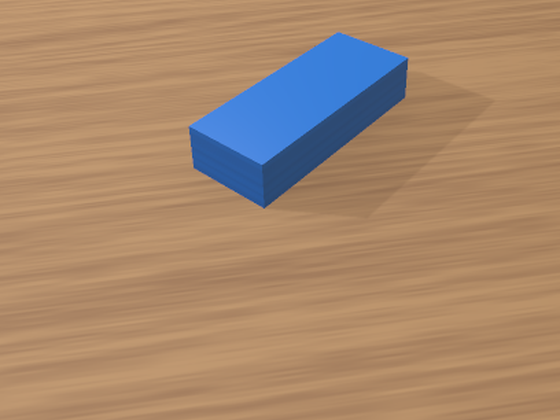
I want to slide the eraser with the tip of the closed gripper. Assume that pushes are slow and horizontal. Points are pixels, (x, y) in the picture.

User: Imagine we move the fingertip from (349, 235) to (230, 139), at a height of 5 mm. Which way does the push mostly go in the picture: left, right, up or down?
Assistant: left

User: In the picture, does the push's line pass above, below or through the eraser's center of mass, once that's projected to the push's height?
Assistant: Below it

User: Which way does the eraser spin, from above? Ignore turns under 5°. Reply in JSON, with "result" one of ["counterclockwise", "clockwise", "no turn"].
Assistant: {"result": "clockwise"}
